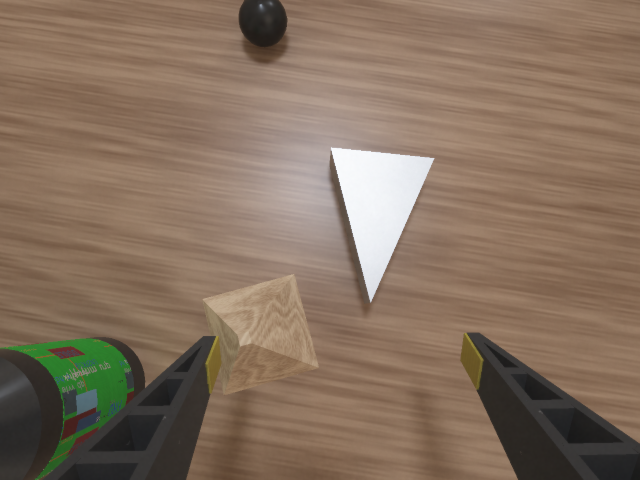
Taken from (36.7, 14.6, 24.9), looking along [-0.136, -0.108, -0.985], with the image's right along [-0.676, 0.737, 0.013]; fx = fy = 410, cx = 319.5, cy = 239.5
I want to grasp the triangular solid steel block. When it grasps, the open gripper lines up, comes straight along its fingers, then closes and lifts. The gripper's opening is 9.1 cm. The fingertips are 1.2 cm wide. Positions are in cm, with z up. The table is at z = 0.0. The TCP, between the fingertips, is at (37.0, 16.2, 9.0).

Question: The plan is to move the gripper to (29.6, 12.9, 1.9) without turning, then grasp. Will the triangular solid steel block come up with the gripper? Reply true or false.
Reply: true

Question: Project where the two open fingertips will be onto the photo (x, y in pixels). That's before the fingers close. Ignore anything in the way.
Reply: (296, 202) and (453, 200)

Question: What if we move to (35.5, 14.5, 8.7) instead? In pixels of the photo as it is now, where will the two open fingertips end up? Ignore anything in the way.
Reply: (216, 288) and (448, 286)

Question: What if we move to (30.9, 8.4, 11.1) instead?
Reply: (172, 79) and (421, 78)
